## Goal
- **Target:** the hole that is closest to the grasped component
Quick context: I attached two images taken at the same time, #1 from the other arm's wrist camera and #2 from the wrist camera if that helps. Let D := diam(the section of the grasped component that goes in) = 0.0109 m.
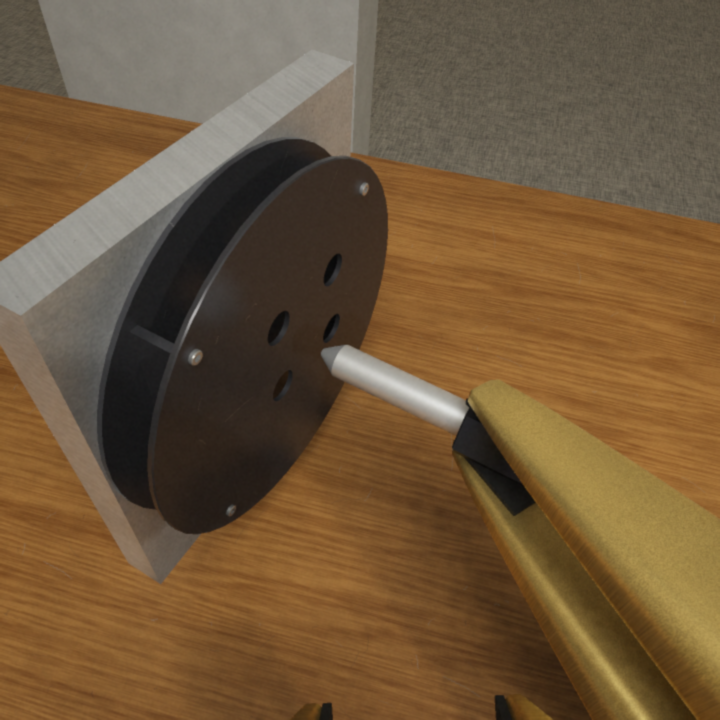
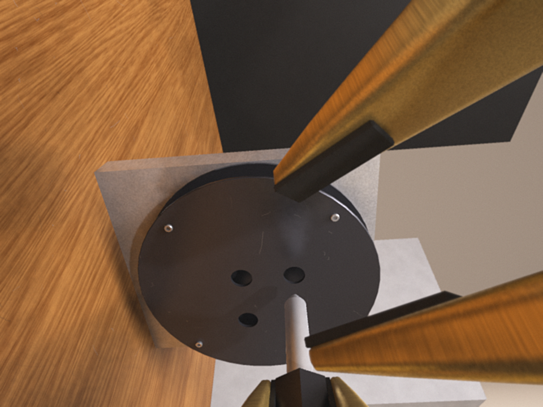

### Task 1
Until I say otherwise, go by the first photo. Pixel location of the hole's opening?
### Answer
(278, 328)
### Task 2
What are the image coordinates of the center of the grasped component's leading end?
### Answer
(322, 352)
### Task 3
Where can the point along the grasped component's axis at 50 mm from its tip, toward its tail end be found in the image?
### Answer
(466, 421)
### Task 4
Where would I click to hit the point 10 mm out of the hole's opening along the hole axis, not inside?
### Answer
(304, 340)
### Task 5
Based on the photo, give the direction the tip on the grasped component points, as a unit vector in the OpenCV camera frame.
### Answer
[-0.87, -0.41, 0.28]
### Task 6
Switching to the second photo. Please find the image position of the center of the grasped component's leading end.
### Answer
(294, 296)
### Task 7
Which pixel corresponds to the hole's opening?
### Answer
(294, 275)
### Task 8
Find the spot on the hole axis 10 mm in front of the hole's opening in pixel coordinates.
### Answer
(295, 287)
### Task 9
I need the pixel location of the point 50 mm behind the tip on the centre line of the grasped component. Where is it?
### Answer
(300, 385)
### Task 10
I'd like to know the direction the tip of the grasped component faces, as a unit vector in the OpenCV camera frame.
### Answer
[0.00, -0.46, 0.89]
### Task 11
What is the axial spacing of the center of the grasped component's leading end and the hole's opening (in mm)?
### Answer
17.2 mm
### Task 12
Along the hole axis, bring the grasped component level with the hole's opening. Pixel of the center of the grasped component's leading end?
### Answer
(293, 274)
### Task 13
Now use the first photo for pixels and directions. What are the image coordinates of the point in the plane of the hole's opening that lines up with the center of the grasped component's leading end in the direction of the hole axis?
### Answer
(278, 330)
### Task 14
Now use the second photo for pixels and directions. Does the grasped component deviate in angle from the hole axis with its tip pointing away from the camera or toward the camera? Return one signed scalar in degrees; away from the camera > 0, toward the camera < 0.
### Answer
0
